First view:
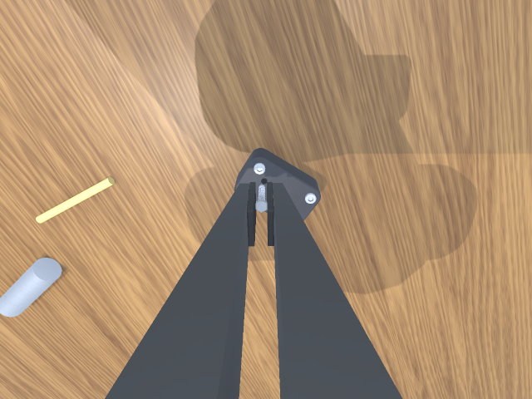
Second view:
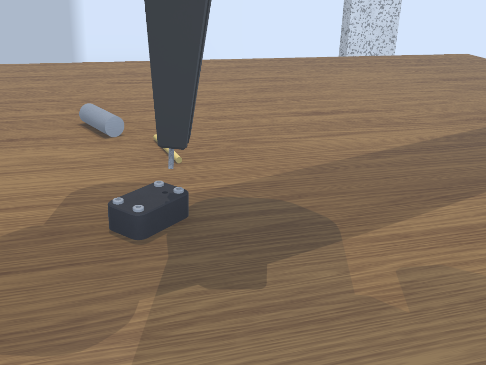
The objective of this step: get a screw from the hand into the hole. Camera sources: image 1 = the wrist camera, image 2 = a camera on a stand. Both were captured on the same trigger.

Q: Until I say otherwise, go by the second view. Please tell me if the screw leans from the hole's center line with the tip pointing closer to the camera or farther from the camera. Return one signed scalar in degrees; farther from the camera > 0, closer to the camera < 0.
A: 2
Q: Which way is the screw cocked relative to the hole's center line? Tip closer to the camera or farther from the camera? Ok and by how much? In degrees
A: Farther, 2°
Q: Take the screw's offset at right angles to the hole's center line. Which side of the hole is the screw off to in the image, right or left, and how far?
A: Right, 3.3 mm
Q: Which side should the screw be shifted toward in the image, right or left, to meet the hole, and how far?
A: Left, 3.3 mm
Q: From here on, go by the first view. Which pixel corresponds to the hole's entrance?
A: (264, 181)
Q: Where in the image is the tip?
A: (261, 187)
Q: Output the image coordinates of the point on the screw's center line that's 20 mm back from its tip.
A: (261, 206)
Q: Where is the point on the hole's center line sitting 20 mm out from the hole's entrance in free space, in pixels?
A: (262, 199)
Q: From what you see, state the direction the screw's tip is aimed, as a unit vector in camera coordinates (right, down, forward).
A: [0.00, -0.42, 0.91]
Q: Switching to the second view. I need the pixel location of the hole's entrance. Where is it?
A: (165, 192)
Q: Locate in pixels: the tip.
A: (170, 168)
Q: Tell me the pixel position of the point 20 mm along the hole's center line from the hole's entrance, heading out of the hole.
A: (164, 158)
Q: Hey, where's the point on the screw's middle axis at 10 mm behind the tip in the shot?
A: (171, 150)
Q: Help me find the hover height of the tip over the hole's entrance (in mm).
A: 14.2 mm
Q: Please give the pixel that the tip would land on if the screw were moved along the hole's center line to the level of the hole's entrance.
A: (171, 192)
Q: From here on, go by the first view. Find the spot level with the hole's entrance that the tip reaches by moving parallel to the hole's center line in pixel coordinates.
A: (262, 175)
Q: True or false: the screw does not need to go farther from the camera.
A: False
